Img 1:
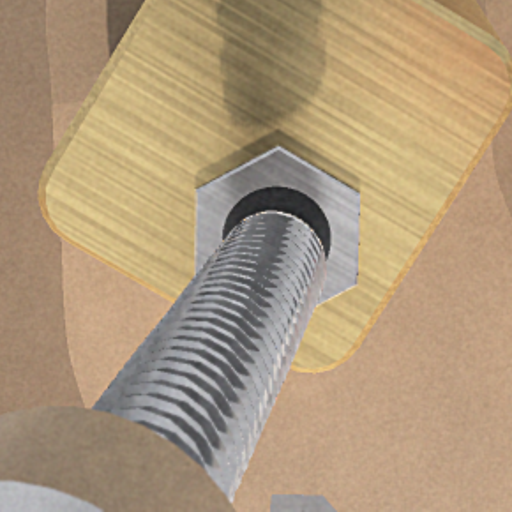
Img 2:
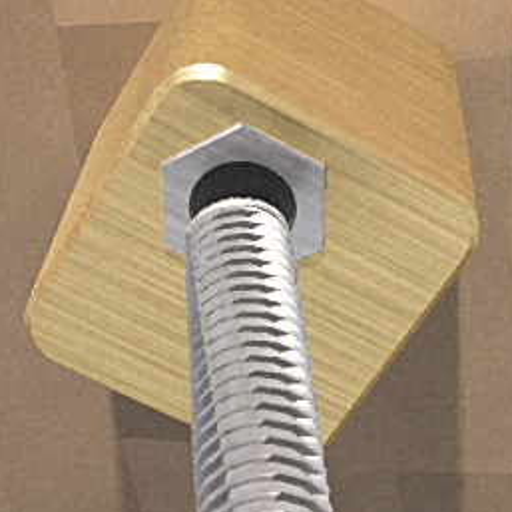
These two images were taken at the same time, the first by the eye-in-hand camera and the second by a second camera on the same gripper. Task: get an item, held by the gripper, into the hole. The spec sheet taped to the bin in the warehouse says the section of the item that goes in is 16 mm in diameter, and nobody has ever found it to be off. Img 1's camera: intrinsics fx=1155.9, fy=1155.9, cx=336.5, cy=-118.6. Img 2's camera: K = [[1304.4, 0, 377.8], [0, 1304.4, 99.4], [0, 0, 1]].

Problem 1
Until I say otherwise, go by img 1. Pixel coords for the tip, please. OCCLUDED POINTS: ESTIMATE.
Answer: (274, 263)
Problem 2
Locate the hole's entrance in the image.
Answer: (276, 239)
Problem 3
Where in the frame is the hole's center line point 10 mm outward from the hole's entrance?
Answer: (273, 267)
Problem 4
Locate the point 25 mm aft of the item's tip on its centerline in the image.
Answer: (236, 327)
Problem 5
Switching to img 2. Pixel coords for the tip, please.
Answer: (237, 238)
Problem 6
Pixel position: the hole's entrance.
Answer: (242, 208)
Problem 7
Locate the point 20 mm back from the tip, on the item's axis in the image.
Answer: (246, 329)
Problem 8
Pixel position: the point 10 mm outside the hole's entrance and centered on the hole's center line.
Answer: (236, 243)
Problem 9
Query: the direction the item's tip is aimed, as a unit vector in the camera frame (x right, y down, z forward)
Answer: [-0.15, -0.53, 0.84]
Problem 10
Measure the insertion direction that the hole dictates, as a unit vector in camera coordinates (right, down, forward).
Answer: [-0.01, -0.43, 0.90]
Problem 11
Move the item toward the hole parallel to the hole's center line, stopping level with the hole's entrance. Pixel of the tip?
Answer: (242, 208)
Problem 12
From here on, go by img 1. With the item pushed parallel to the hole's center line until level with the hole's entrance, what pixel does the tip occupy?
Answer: (276, 239)
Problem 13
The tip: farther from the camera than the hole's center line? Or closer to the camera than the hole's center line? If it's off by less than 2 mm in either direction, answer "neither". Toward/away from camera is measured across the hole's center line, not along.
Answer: neither
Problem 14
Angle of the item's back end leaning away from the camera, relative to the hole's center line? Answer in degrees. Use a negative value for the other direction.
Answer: -6
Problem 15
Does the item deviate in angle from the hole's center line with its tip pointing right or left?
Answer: Right
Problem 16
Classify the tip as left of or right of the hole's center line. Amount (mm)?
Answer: 0.0 mm
